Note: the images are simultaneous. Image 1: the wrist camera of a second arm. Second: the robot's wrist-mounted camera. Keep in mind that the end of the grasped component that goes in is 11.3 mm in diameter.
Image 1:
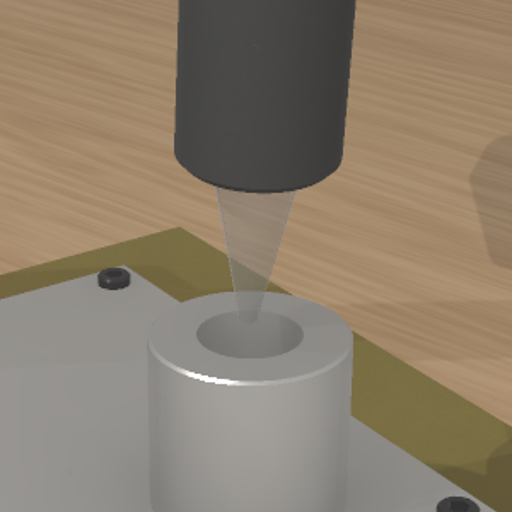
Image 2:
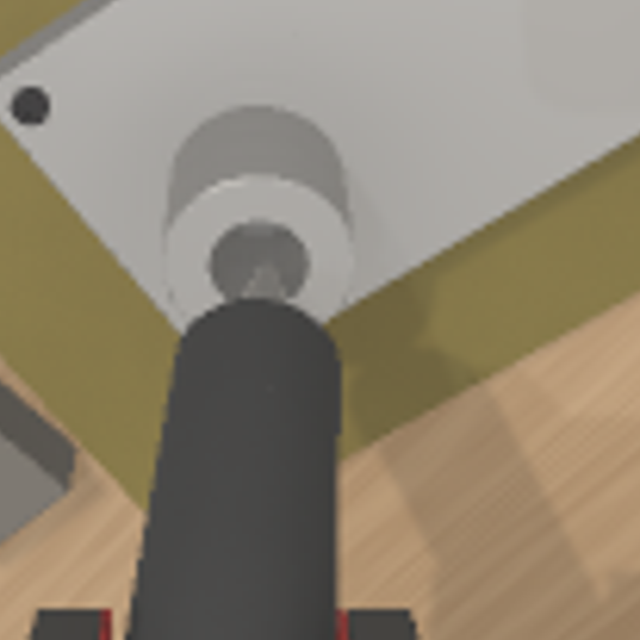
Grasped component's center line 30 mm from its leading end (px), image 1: [261, 98]
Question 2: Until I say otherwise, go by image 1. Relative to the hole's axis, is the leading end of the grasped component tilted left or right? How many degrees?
Left, 2°
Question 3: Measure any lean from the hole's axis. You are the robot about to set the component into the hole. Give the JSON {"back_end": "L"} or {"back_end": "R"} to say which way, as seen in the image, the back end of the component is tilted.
{"back_end": "R"}
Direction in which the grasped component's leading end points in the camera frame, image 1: [-0.01, 0.84, 0.54]
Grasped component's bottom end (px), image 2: [267, 269]
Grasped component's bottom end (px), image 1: [248, 318]
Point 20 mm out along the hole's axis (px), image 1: [251, 187]
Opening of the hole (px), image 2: [259, 265]
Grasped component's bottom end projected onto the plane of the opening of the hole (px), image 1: [247, 330]
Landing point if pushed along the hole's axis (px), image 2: [267, 264]
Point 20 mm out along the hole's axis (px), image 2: [260, 343]
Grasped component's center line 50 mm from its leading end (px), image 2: [243, 514]
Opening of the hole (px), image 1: [249, 333]
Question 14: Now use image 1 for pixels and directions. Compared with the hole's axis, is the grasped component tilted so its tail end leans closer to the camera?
Yes
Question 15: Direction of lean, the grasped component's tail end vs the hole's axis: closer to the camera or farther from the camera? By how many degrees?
Closer, 4°
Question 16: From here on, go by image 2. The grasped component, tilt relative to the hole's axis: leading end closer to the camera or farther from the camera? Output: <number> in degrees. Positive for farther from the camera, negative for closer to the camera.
-2
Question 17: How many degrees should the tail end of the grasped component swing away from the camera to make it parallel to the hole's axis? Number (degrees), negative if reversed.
-2
